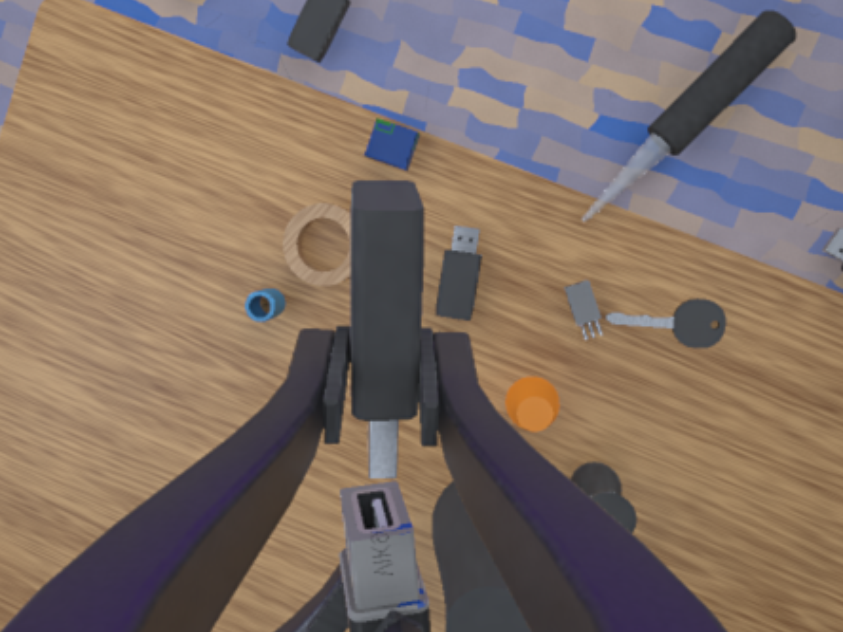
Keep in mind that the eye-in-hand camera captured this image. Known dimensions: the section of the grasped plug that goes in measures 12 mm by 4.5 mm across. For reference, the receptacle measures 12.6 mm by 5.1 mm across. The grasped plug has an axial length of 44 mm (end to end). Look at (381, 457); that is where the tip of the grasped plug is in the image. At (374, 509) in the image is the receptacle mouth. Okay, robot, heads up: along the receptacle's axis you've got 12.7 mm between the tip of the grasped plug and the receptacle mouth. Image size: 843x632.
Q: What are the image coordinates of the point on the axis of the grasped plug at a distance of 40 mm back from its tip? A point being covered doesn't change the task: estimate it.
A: (385, 221)

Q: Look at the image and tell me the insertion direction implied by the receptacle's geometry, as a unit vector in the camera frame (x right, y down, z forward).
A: [0.09, 0.96, 0.28]

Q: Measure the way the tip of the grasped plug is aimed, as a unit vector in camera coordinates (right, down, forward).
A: [-0.01, 0.92, 0.40]

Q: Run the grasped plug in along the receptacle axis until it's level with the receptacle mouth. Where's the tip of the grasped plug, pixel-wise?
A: (387, 526)

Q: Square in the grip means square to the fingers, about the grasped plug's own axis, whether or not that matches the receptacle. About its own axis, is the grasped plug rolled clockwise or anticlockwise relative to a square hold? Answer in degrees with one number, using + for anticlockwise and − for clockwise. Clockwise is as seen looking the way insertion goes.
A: 4.1

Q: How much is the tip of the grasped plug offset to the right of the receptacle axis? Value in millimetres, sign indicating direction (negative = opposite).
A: 2.0

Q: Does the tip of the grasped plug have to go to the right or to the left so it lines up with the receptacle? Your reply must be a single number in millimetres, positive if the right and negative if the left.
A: -2.0

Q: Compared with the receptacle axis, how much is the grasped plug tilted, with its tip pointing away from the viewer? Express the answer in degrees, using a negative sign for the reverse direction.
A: 7.4

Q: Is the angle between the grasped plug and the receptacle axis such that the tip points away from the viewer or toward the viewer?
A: away

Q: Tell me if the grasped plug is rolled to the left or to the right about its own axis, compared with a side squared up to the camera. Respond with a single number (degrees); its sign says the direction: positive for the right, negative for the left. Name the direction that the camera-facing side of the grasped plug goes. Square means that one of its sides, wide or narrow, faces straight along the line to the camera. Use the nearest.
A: 3.5

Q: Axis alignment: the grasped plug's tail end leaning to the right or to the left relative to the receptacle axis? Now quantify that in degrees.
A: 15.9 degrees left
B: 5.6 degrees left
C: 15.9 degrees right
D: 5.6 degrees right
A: D

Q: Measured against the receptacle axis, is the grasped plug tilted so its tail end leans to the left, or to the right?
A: right

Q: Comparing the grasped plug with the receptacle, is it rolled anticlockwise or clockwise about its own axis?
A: clockwise

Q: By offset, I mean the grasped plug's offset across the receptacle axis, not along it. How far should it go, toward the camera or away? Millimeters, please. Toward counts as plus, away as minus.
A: -6.0 mm

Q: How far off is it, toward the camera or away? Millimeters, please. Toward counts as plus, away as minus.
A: +6.0 mm
